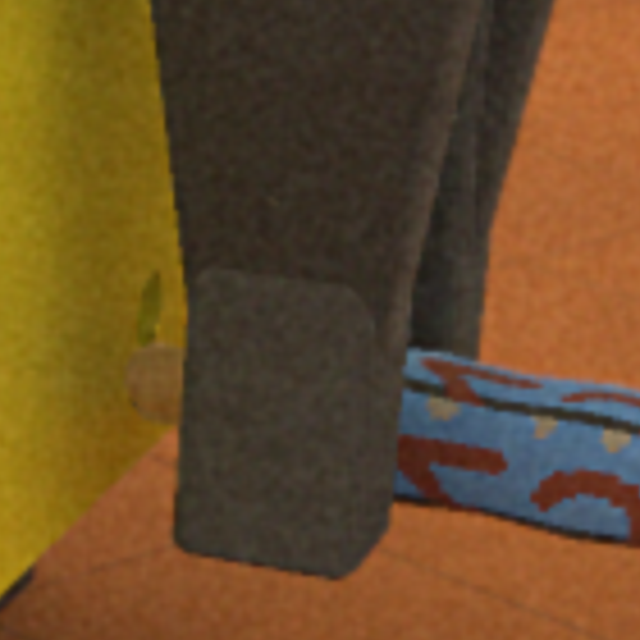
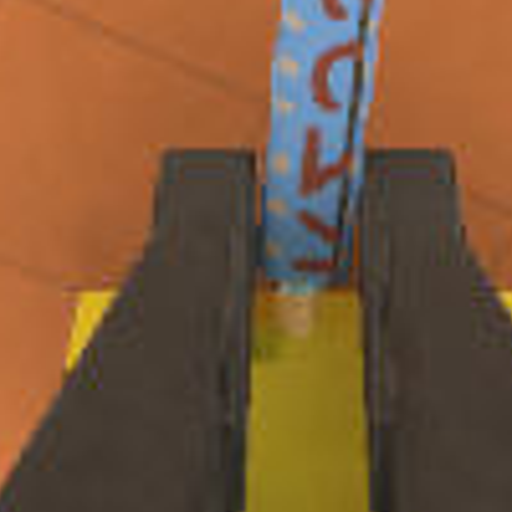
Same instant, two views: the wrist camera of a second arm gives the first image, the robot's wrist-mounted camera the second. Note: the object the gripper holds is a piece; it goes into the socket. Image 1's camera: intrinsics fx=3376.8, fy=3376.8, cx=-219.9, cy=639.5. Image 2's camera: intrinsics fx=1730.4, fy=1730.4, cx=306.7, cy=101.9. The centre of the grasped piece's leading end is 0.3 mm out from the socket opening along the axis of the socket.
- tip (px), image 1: x=134, y=372
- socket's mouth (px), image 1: x=149, y=311
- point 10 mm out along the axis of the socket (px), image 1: x=316, y=336
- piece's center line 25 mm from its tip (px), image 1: x=554, y=454
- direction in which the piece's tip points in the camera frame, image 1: [-0.87, -0.21, 0.45]
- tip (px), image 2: x=295, y=327
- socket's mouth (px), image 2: x=263, y=346
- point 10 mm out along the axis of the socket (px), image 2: x=262, y=257
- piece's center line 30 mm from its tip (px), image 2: x=325, y=45
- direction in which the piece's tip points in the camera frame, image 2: [-0.09, 0.89, 0.45]
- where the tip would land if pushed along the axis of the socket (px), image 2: x=295, y=329
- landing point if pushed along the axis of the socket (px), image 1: x=129, y=371
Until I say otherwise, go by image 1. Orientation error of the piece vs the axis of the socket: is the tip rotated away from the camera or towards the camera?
away
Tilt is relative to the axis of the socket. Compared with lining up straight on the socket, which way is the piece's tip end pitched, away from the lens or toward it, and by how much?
Away from the lens, 5°
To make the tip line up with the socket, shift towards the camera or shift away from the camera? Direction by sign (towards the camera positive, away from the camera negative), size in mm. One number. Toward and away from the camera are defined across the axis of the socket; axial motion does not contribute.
-2.0
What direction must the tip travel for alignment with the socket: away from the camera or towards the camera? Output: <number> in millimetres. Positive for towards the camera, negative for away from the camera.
-2.0
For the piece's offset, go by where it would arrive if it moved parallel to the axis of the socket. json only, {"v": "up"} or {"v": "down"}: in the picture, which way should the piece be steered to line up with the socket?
{"v": "up"}
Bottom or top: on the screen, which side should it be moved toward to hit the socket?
top
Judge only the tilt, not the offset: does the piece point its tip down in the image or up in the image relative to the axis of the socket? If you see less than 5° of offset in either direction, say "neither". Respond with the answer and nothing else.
neither
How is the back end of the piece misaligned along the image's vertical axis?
Tilted down
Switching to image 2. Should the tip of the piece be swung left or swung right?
It should be swung right.
